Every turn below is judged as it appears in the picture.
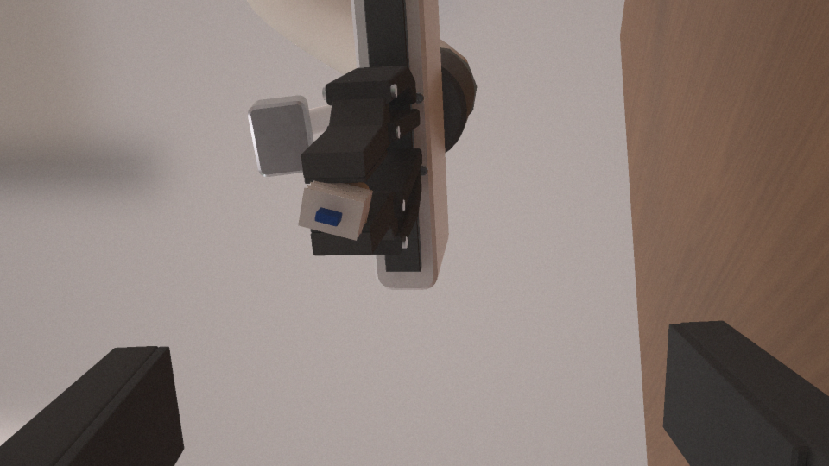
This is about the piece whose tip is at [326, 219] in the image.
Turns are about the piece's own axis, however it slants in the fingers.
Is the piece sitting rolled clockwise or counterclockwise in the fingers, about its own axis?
clockwise
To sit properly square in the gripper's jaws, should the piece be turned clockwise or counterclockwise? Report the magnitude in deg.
counterclockwise, 16°
